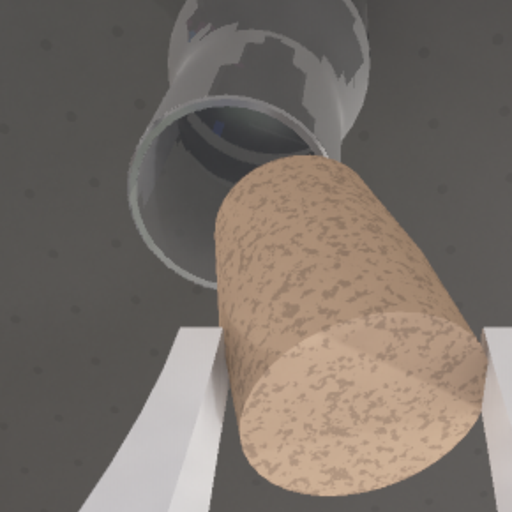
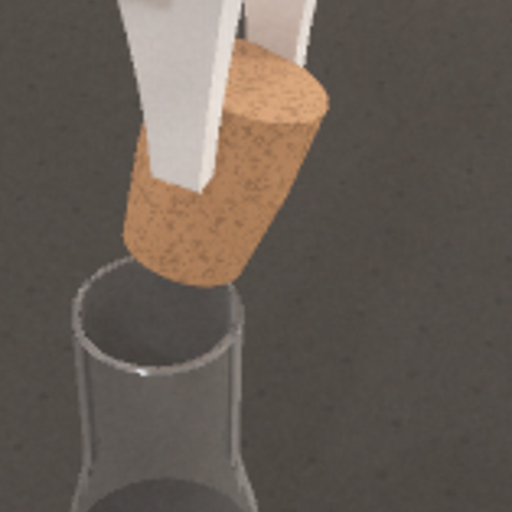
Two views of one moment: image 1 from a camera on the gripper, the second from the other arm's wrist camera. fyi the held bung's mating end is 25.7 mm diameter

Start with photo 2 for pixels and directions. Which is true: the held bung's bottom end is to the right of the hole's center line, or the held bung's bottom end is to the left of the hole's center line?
right
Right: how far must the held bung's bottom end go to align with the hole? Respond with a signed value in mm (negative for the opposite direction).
-5
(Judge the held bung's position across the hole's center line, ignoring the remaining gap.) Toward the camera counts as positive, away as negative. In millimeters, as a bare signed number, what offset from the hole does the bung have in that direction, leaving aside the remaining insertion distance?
-8
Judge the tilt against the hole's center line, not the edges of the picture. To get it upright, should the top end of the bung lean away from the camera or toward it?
toward
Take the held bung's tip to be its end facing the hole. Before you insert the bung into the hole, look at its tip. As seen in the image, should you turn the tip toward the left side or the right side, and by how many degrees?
The right side, 17 degrees
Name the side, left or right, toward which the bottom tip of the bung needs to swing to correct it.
right
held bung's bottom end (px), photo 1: (295, 226)
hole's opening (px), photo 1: (233, 201)
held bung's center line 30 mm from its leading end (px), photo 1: (358, 386)
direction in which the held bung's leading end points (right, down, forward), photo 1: [-0.27, -0.67, 0.69]
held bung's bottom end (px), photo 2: (183, 247)
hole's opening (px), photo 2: (156, 309)
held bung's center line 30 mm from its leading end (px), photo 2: (238, 97)
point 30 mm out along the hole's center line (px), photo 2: (152, 173)
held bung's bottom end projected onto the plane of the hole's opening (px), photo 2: (183, 278)
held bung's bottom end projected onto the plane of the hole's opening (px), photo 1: (298, 203)
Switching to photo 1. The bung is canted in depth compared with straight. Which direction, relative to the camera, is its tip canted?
Toward the camera
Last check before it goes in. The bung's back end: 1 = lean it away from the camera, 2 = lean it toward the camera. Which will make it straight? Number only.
2
